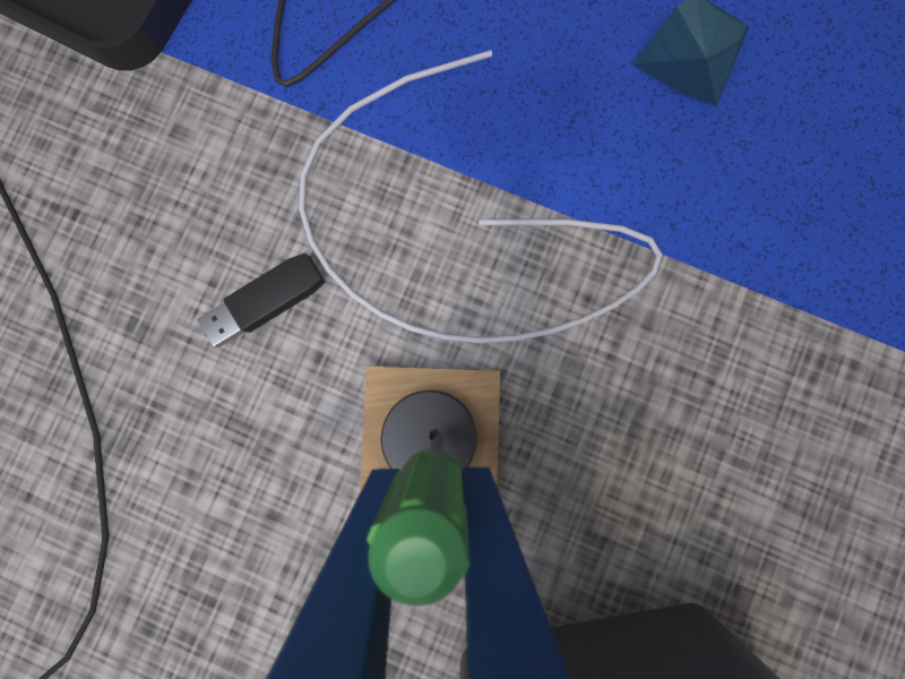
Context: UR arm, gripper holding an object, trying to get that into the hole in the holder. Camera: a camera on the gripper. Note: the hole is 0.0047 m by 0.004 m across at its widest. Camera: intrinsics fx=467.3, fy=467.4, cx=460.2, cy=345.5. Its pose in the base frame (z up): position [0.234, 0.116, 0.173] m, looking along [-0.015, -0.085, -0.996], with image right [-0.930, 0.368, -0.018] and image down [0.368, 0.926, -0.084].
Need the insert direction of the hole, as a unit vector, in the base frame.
[0.00, 0.00, -1.00]
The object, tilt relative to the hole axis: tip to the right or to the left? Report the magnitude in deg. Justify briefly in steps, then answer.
Tip at (437, 442)
50 mm back along its center line: (428, 495)
If it were straight, that would be at (422, 471)
The difference has a component of 6.4 px to the right
At about 4.74 px/mm, that's 6.4 / 4.74 = 1.4 mm
Its tail end leans asin(1.4 / 50) = 2° that way, so its tip points to the left
Final answer: Left, 2 degrees
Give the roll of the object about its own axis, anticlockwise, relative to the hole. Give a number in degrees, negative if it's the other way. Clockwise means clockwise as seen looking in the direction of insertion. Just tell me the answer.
3
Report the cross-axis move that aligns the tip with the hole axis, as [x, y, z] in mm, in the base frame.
[0.6, -1.8, 0.0]
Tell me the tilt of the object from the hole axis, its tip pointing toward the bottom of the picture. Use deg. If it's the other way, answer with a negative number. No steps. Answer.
-6
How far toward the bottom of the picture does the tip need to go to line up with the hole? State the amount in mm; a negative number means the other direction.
-1.5
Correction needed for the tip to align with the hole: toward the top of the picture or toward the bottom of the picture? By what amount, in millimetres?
Up, 1.5 mm
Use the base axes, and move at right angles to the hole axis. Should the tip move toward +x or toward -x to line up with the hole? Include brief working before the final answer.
Move to the right ≈ -1.3 mm, along [-0.93, 0.37, 0.00]
Move toward the bottom of the picture ≈ -1.5 mm, along [0.37, 0.93, 0.00]
x: -1.3 × -0.93 + -1.5 × 0.37 = 0.7 mm
Final answer: +x
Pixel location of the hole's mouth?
(435, 435)
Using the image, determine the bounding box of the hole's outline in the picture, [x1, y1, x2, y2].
[429, 428, 441, 442]
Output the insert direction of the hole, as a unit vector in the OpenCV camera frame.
[0.02, 0.08, 1.00]
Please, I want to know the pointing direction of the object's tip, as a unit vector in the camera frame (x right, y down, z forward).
[-0.01, -0.01, 1.00]
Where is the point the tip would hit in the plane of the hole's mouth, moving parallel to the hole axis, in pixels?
(439, 440)
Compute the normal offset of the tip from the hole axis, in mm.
1.9 mm
